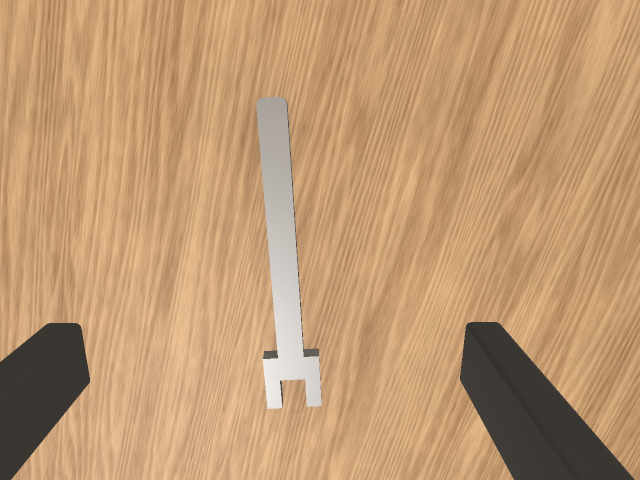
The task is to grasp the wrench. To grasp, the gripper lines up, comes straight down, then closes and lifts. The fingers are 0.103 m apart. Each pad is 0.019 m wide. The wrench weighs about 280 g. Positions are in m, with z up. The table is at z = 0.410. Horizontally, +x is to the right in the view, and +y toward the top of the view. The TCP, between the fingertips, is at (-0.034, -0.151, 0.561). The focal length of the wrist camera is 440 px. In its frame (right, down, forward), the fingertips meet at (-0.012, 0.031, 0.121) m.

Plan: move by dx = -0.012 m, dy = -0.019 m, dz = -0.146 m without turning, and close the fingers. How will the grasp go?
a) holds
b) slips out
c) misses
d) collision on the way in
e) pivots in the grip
a

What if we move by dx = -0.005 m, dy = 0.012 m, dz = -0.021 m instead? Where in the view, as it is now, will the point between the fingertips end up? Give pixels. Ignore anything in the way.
(262, 282)

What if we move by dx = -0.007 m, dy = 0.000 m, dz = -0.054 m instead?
(269, 278)

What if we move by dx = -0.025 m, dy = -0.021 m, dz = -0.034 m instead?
(216, 354)

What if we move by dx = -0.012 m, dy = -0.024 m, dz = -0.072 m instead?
(264, 315)

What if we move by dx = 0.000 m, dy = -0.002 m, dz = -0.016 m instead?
(280, 331)

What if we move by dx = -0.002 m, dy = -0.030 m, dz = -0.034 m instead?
(280, 375)

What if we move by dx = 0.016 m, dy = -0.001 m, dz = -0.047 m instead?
(327, 286)

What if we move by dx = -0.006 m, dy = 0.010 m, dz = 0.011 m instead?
(248, 339)
